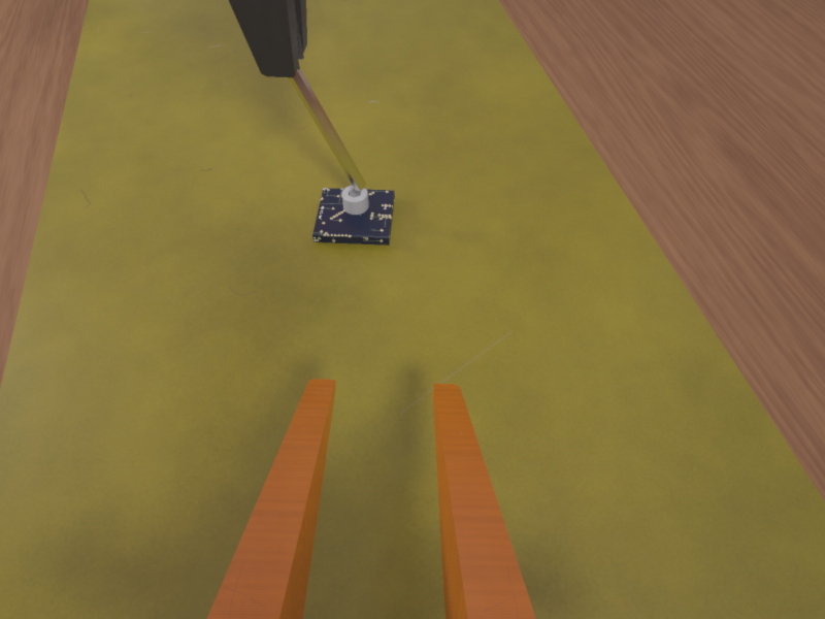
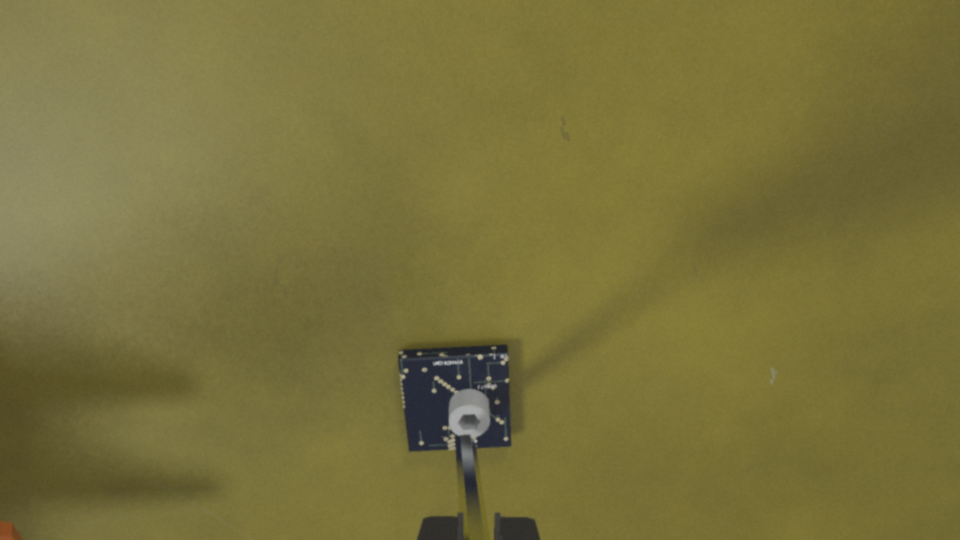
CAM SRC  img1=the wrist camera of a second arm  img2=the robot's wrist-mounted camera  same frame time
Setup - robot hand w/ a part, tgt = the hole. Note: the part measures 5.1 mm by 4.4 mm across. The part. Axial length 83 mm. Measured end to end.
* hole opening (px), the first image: (354, 192)
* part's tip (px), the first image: (361, 187)
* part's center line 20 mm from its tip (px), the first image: (337, 146)
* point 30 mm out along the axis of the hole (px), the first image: (347, 129)
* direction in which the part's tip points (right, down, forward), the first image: [0.39, 0.62, 0.68]
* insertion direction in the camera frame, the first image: [0.01, 0.61, 0.79]
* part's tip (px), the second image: (465, 442)
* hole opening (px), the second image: (469, 422)
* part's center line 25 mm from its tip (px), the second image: (469, 479)
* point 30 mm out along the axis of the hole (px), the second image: (470, 512)
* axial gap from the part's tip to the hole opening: 4.0 mm
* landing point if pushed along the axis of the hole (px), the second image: (465, 432)
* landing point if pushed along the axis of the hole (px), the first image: (362, 195)

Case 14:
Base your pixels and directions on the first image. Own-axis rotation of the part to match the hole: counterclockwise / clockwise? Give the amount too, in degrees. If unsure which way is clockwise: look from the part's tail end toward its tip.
3° counterclockwise

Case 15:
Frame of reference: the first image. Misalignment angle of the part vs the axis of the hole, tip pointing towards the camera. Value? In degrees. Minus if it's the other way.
8

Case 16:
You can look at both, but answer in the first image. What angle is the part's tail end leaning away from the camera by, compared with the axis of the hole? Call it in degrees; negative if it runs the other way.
8

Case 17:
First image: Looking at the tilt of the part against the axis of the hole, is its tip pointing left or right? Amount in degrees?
22° right

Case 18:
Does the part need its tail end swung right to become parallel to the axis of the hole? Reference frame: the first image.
yes

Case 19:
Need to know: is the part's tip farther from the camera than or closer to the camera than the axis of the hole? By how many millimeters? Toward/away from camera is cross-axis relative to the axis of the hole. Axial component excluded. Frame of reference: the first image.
1.8 mm closer

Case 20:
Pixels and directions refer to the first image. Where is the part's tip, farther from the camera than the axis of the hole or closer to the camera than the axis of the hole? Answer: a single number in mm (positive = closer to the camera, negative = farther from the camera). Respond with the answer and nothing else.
1.8

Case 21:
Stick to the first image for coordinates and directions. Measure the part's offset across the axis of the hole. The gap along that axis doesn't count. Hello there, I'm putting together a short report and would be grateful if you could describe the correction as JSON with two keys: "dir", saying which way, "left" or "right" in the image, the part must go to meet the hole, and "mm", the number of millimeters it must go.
{"dir": "left", "mm": 2.8}

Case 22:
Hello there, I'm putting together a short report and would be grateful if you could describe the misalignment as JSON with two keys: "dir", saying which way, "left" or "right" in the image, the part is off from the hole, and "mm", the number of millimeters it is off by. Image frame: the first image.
{"dir": "right", "mm": 2.8}
